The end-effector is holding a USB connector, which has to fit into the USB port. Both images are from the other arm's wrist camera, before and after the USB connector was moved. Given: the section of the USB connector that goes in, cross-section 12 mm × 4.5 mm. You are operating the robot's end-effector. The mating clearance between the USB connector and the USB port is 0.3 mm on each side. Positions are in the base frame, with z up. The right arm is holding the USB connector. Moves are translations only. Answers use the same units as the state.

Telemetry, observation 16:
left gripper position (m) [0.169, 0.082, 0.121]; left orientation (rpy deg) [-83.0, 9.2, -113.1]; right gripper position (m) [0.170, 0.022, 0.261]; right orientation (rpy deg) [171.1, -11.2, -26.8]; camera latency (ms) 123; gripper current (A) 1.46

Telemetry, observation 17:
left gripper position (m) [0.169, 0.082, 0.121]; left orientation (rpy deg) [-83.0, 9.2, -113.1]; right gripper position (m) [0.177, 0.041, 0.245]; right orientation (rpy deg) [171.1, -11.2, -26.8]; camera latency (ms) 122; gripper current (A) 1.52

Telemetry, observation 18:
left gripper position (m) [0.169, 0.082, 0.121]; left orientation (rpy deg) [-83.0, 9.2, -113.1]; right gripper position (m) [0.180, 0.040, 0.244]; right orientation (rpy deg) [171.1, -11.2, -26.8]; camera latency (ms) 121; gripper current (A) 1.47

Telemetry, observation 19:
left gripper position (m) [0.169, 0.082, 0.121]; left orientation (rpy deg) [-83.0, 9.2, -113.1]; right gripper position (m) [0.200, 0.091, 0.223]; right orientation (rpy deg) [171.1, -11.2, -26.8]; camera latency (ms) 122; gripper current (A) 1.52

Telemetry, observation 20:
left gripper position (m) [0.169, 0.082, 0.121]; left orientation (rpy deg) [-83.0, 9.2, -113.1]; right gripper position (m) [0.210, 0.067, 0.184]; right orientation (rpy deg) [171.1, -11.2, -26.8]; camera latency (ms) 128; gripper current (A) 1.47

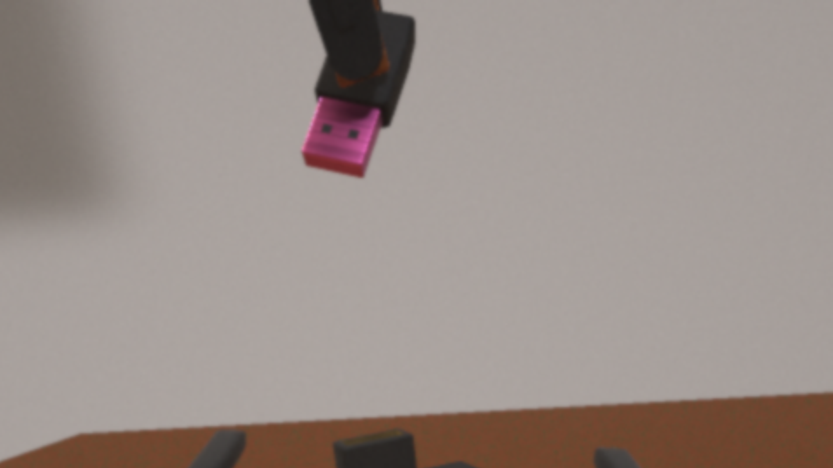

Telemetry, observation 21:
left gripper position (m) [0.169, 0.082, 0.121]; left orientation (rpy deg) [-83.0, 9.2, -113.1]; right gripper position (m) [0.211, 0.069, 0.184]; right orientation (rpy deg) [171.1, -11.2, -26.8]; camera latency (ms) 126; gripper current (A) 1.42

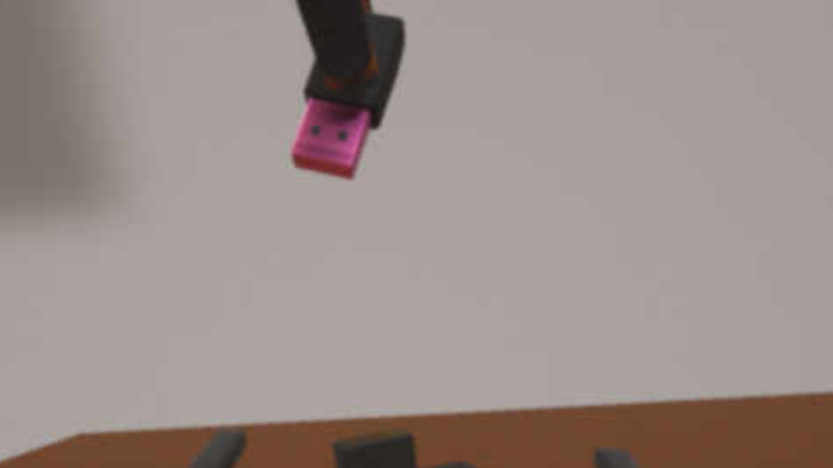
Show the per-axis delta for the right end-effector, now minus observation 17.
[0.034, 0.028, -0.061]
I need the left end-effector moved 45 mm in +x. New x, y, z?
[0.214, 0.082, 0.121]
